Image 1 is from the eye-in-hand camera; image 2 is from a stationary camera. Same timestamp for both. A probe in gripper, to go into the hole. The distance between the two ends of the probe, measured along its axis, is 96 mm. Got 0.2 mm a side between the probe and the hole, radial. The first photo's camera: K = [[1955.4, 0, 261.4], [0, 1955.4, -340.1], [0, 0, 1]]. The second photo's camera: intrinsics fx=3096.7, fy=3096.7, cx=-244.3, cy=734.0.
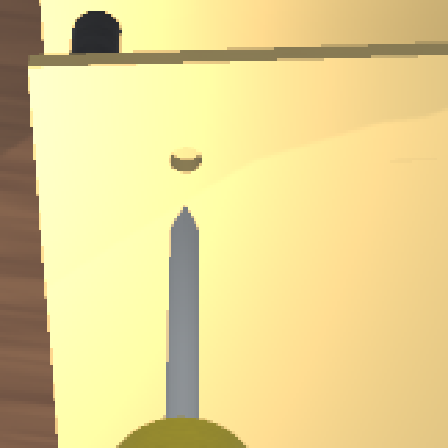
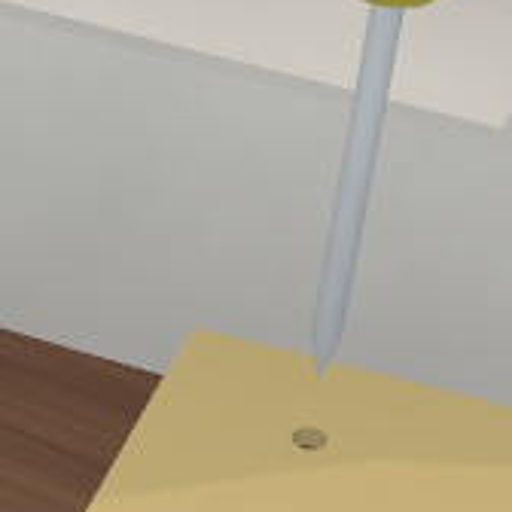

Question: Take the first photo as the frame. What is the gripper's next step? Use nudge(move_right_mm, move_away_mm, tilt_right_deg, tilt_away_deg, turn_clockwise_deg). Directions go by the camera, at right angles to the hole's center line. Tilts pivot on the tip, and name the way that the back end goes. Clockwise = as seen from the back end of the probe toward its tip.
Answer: nudge(0.0, 0.0, 0, 8, 0)
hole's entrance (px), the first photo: (185, 159)
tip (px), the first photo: (184, 207)
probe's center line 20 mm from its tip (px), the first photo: (183, 338)
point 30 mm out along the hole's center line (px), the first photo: (181, 389)
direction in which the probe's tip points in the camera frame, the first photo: [-0.03, -0.28, 0.96]
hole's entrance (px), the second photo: (309, 438)
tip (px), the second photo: (318, 375)
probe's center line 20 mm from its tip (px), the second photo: (357, 166)
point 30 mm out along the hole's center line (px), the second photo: (350, 150)
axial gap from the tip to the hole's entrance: 0.0070 m
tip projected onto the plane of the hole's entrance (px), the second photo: (309, 438)
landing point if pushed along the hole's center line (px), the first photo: (185, 160)
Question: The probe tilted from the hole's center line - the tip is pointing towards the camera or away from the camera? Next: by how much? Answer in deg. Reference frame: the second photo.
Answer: 7° towards
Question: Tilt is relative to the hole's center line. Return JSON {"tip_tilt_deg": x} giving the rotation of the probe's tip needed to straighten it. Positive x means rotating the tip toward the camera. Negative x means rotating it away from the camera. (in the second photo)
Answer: {"tip_tilt_deg": -7}
